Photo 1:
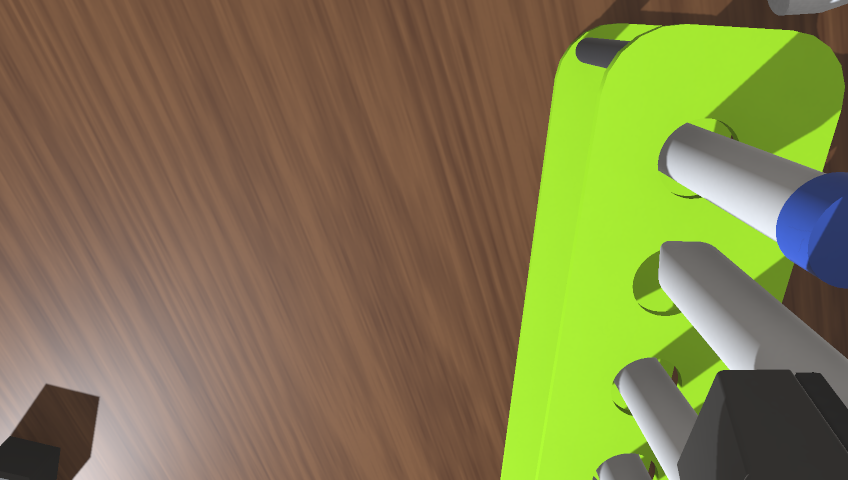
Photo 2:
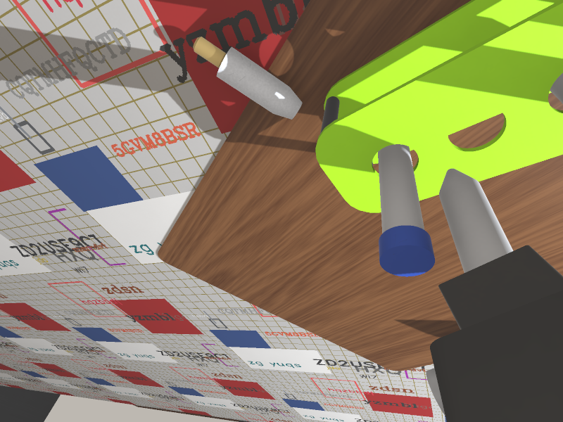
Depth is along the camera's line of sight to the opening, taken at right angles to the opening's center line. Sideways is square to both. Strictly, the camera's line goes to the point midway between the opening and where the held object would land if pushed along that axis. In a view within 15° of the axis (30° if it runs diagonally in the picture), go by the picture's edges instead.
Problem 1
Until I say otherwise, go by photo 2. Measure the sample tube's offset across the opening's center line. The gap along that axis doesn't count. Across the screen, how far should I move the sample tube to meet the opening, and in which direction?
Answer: 9.0 mm to the right

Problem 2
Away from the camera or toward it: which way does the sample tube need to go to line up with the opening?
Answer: toward

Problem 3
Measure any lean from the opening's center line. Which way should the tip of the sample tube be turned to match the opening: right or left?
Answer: Right
